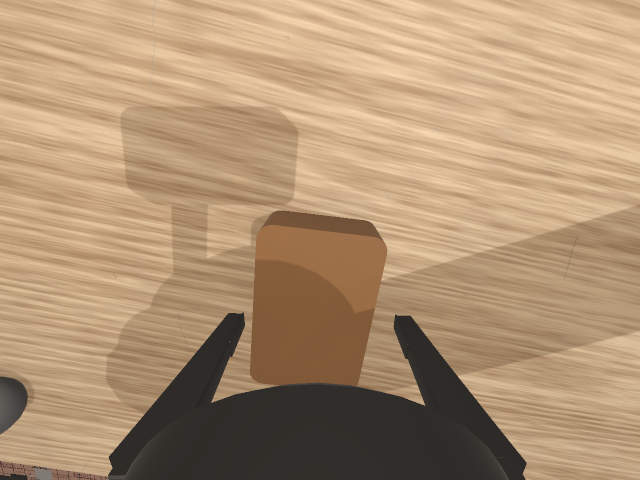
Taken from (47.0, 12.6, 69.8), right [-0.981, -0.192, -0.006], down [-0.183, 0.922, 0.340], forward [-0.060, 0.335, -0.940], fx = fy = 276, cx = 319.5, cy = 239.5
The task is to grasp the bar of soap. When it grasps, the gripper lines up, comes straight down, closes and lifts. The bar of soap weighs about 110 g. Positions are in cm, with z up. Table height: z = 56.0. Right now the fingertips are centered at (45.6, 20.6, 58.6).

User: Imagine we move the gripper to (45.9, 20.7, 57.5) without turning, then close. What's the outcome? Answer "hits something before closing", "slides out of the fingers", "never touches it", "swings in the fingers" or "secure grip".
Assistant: secure grip

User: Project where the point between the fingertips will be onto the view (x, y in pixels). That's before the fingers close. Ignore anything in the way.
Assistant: (313, 306)

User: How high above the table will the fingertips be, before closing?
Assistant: 1.5 cm

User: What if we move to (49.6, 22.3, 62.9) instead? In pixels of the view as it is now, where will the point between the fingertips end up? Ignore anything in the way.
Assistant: (196, 414)
